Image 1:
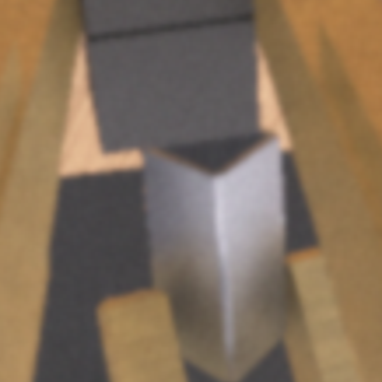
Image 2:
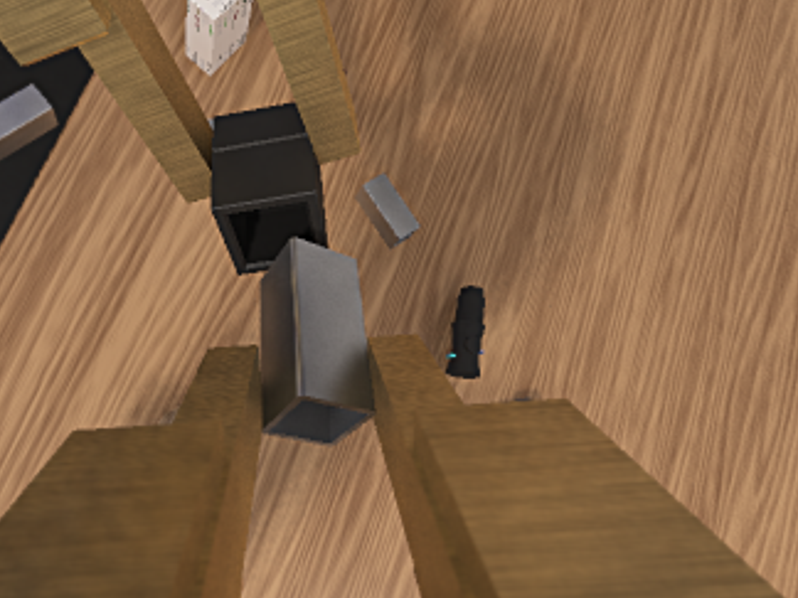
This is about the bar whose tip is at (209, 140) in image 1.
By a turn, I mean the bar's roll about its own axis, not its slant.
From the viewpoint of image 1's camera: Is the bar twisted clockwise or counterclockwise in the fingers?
Counterclockwise

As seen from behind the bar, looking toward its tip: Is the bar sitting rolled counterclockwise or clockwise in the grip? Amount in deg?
32° clockwise
